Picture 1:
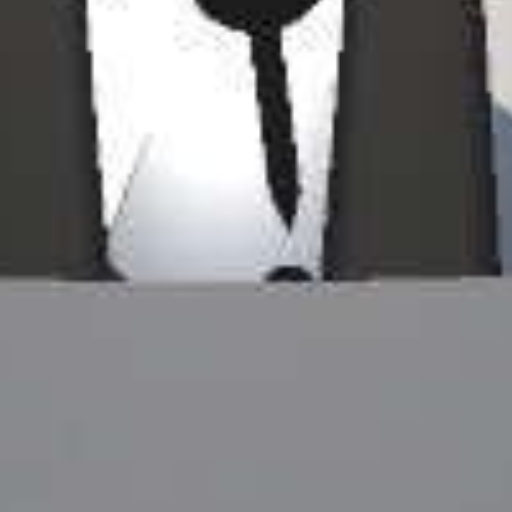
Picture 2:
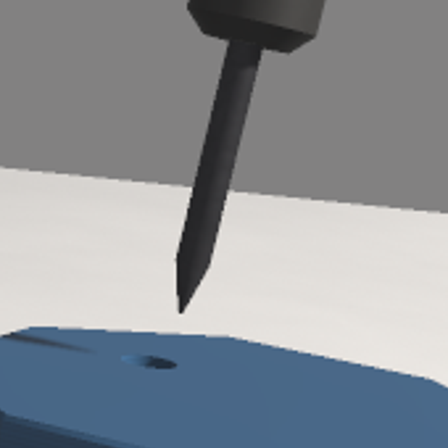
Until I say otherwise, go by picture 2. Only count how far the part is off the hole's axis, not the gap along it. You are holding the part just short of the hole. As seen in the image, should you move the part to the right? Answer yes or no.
No
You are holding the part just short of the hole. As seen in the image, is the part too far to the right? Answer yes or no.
Yes
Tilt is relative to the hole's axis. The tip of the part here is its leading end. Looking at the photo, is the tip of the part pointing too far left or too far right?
It's pointing too far left.
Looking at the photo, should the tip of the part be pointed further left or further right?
It should be pointed further right.
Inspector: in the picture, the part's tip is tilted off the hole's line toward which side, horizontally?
Left
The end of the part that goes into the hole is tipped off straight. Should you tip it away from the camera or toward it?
away
